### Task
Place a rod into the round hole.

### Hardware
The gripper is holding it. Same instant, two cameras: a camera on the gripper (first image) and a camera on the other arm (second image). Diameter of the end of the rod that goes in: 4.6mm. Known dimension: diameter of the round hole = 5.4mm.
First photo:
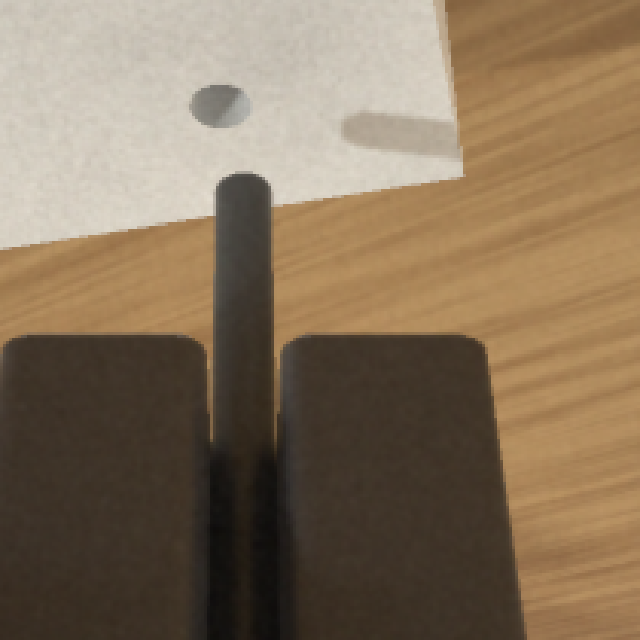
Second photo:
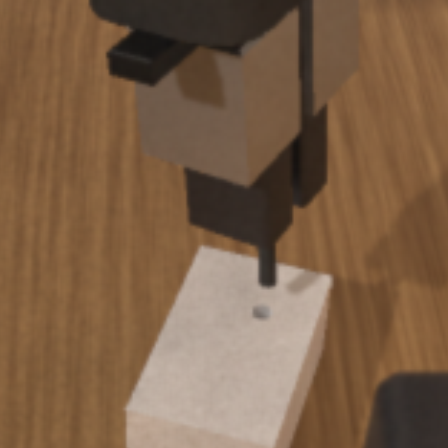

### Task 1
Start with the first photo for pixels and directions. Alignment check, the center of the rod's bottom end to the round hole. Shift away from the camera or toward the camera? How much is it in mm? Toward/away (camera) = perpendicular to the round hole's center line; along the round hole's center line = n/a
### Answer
0.0 mm

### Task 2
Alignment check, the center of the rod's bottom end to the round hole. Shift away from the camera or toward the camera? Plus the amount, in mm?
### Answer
0.0 mm

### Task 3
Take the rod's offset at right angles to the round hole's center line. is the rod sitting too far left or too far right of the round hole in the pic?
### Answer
too far right

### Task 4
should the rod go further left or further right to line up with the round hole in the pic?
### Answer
further left

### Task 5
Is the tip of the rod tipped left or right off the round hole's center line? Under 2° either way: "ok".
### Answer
ok

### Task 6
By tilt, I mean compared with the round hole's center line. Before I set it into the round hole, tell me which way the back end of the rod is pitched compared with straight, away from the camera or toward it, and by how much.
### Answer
Toward the camera by 5.5°

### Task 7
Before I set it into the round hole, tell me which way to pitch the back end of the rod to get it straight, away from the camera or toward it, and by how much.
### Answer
Away from the camera by 5.5°

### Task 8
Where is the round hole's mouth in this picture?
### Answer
(220, 106)

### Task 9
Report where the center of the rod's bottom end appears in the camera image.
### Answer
(243, 192)

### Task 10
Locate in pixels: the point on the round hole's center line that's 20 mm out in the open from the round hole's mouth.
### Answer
(218, 300)

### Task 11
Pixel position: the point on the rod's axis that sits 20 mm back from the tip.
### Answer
(243, 390)

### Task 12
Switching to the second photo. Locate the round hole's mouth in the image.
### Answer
(262, 312)

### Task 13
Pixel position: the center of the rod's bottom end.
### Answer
(268, 282)

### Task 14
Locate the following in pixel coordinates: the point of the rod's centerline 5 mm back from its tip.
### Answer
(267, 267)

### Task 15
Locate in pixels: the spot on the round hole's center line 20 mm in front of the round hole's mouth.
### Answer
(266, 255)

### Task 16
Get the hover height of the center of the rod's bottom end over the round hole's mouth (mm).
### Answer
9.3 mm

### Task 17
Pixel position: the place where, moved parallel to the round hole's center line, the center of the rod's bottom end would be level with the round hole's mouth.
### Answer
(265, 307)

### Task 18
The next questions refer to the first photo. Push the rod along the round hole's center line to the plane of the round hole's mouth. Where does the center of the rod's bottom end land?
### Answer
(243, 107)

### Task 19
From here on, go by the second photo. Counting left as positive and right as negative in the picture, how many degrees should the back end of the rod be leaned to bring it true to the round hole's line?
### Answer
-5.0°

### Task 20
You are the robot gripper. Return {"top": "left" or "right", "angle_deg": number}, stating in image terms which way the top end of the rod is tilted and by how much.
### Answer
{"top": "left", "angle_deg": 5.0}

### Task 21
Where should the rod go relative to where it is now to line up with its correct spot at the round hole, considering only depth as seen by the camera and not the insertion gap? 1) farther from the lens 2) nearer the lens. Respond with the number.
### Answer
2

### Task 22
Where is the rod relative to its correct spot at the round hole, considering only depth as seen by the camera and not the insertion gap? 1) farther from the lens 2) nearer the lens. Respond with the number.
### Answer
1
